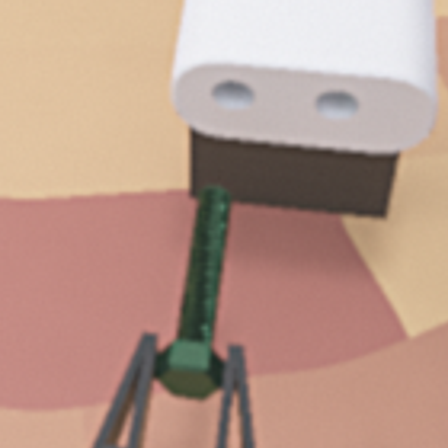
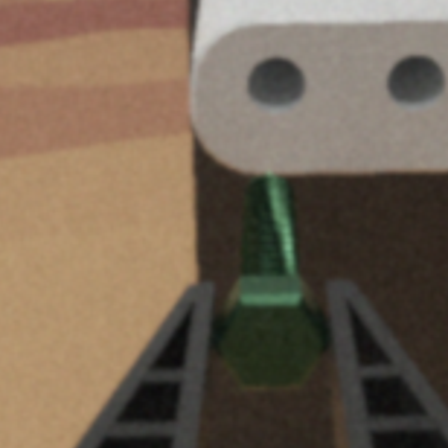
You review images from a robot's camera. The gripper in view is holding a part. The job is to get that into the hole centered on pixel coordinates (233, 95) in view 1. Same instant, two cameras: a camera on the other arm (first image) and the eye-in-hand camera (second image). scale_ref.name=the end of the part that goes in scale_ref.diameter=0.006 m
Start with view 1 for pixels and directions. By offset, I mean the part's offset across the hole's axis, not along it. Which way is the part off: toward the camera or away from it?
Away from the camera, 8 mm.
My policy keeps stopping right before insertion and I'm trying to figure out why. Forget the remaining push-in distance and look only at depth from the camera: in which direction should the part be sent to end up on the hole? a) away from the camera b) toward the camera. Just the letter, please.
b
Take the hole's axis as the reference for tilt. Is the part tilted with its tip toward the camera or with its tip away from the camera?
It's tilted 2° with its tip away from the camera.
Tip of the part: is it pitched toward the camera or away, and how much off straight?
Away, 2°
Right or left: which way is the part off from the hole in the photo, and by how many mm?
Left, 1 mm
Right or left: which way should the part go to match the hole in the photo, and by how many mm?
Right, 1 mm
